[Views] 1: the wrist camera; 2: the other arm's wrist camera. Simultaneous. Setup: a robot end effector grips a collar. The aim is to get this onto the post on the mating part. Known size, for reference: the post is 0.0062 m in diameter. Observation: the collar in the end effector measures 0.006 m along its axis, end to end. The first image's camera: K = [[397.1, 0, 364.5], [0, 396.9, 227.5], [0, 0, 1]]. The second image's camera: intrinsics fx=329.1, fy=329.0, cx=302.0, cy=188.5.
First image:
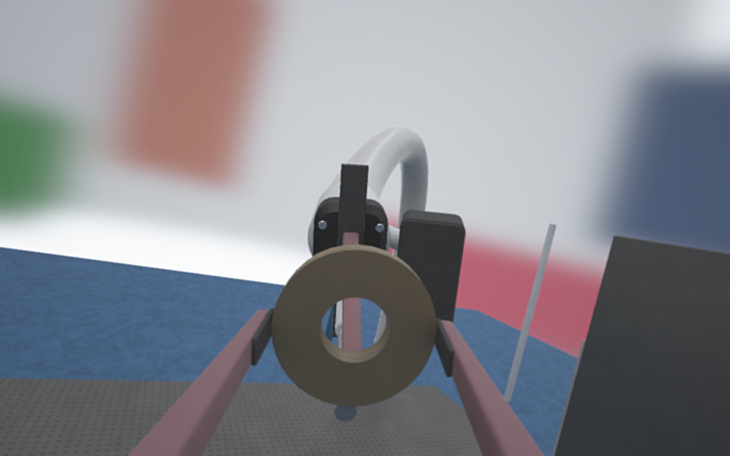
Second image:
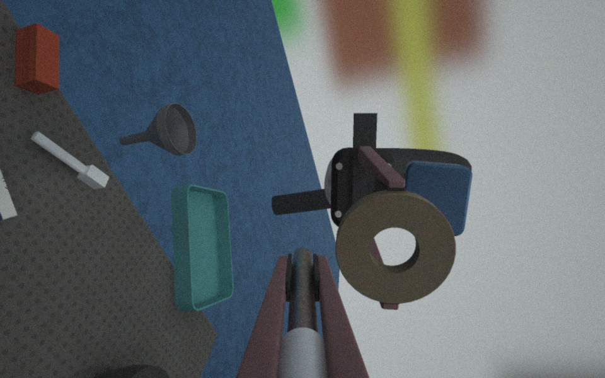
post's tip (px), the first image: (345, 412)
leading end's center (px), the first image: (354, 320)
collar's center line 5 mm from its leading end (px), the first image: (354, 328)
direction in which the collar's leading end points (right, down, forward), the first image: [-0.06, -0.15, 0.99]
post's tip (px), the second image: (302, 256)
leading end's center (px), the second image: (394, 250)
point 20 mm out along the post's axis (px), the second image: (302, 235)
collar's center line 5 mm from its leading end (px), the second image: (392, 245)
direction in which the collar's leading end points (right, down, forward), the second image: [-0.13, 0.20, -0.97]
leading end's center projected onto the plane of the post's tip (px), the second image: (397, 254)
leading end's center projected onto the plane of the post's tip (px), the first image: (353, 314)
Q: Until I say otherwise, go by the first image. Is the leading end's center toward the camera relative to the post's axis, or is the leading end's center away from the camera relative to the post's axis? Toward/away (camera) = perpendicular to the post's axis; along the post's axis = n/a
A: toward
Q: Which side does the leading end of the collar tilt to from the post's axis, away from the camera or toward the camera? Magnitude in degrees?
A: 7° away
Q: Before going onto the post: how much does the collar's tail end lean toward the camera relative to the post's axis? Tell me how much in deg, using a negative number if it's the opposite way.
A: 7
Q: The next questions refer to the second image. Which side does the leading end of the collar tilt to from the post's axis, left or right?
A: left
